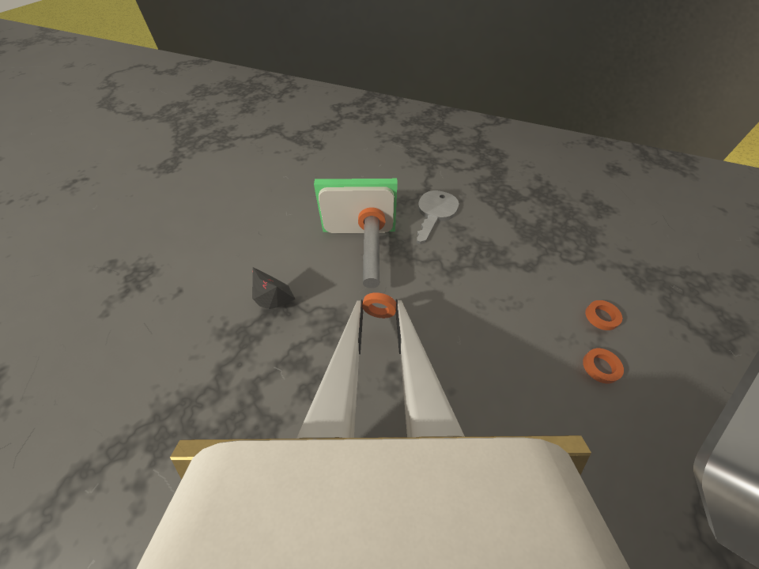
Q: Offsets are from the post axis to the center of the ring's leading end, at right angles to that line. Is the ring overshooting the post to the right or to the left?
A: right
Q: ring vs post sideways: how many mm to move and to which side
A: 4.7 mm, left
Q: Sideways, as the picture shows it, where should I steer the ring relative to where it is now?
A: Further left
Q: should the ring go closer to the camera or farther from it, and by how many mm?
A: farther from the camera, 3.5 mm
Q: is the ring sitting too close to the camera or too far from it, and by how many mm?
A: too close to the camera, 3.5 mm
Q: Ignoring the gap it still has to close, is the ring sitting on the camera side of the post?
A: Yes
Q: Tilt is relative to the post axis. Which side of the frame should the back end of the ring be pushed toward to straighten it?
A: Right
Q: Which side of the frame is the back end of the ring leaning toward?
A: Left
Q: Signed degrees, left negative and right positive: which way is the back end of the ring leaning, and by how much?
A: -11°
